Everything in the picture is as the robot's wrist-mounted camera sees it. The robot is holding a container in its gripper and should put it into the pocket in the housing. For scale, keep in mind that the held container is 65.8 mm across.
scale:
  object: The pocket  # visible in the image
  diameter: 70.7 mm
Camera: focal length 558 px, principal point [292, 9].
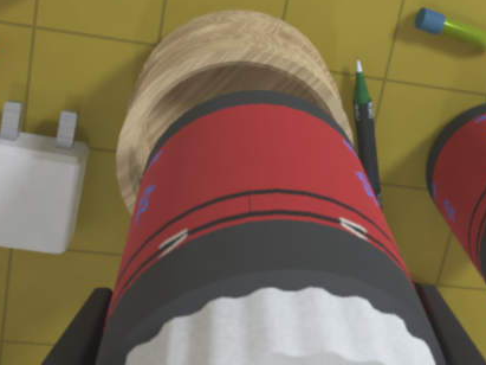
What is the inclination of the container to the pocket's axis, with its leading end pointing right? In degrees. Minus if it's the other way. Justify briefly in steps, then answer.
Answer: Leading end at [253, 187]
50 mm back along its center line: [264, 320]
If it were straight, that would be at [262, 307]
The difference has a component of 1.0 px right
At about 4.62 px/mm, that's 1.0 / 4.62 = 0.2 mm
Its back end leans asin(0.2 / 50) = 0° that way
Answer: 0
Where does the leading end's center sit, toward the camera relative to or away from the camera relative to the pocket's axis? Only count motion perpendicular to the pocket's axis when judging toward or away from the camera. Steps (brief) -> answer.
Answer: Leading end at [253, 187], pocket at [237, 163]
Gap along the axis ≈ 25.7 mm
Pushed straight in, it lands at [249, 148]
Its miss has a component of 13.8 px toward the camera
Scale that way ≈ 2.64 px/mm
Offset = 13.8 / 2.64 = 5.2 mm
Answer: toward
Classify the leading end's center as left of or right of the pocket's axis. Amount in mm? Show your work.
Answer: Leading end at [253, 187], pocket at [237, 163]
Gap along the axis ≈ 25.7 mm
Pushed straight in, it lands at [249, 148]
Its miss has a component of 12.8 px right
Scale that way ≈ 2.88 px/mm
Offset = 12.8 / 2.88 = 4.4 mm
Answer: right, 4.4 mm
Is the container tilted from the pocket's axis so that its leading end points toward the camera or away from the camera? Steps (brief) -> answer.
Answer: If it were straight, the container would be seen about 30° from end-on
It's seen about 34° from end-on
Its back end leans 34 - 30 = 4° away from the camera, so its leading end points toward the camera
Answer: toward
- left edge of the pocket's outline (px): [135, 171]
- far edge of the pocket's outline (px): [243, 252]
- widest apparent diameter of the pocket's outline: 203 px
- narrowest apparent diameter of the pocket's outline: 184 px
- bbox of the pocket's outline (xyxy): [135, 67, 337, 252]
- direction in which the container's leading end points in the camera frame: [-0.12, -0.28, 0.95]
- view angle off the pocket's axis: 28 degrees
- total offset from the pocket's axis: 6.8 mm
